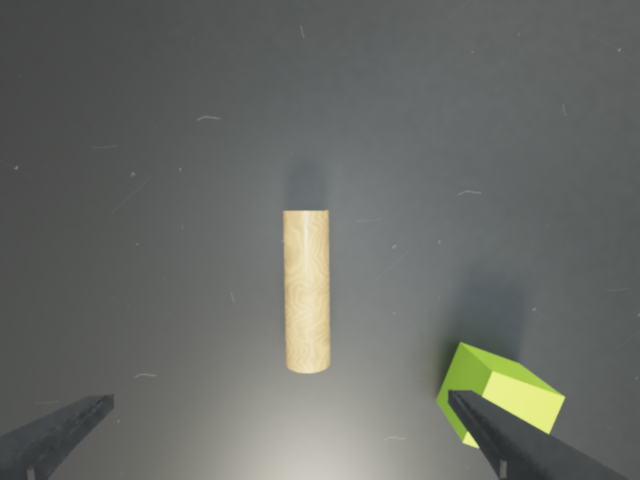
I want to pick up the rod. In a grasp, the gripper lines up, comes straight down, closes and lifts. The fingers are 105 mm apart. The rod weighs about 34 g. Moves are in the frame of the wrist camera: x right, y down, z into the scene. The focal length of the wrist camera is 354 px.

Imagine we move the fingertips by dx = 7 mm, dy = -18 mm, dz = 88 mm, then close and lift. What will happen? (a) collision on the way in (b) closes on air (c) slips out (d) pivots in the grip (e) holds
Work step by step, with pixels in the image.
Open fingertips: (217, 297) and (403, 295)
Their height above the table: 33 mm
Way in: clear.
Between the pads: nothing. They close 5 mm short of it.
Answer: b
